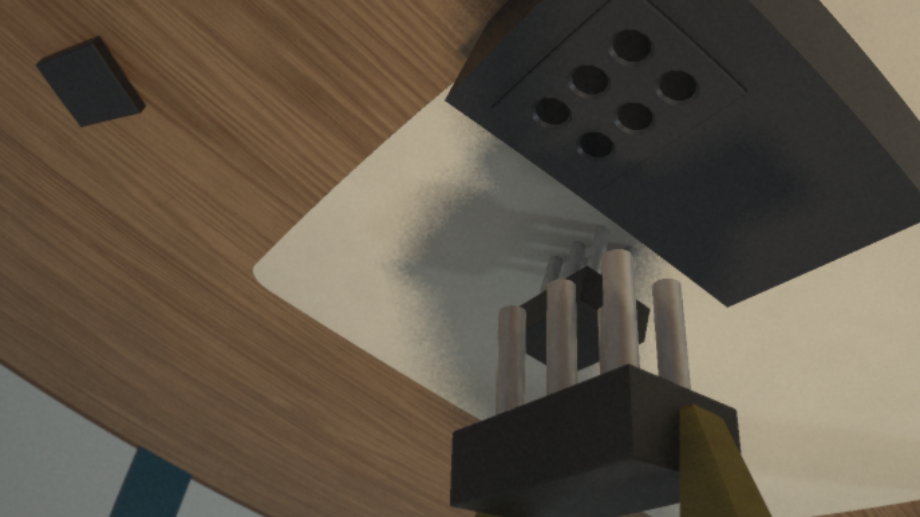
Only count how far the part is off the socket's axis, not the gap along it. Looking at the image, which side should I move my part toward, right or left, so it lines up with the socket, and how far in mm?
Left, 4.6 mm

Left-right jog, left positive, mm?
4.6 mm

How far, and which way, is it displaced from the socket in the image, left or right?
4.6 mm right

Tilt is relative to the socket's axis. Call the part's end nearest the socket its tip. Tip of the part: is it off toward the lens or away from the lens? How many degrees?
Toward the lens, 4°

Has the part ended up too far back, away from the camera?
Yes

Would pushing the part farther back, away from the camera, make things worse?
Yes

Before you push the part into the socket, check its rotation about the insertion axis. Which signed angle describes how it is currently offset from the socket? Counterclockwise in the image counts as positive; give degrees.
-7°

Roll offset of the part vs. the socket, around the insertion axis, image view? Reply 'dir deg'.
cw 7

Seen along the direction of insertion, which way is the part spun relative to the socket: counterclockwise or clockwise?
It's spun clockwise.

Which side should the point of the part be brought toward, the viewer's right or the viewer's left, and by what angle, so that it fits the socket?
The viewer's right, 13°

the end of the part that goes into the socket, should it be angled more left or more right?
right
